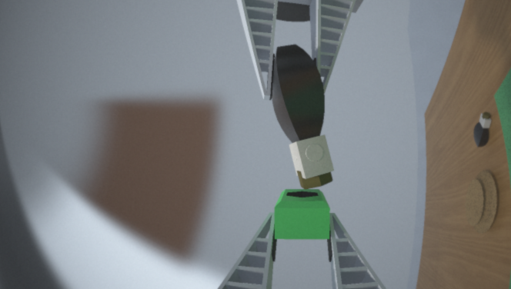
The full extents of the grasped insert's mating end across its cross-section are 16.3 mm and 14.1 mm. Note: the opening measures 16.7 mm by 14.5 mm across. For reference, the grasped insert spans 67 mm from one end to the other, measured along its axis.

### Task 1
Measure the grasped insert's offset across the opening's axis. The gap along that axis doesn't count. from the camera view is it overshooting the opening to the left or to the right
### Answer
to the right

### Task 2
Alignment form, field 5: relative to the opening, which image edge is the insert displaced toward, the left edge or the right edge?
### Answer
Right edge

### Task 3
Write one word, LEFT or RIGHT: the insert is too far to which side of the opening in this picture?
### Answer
RIGHT

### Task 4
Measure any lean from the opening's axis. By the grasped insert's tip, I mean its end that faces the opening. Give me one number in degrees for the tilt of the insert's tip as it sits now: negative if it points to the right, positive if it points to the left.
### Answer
-14°

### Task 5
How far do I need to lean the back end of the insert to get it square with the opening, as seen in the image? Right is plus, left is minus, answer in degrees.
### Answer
14°

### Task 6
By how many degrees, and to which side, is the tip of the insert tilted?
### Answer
14° to the right
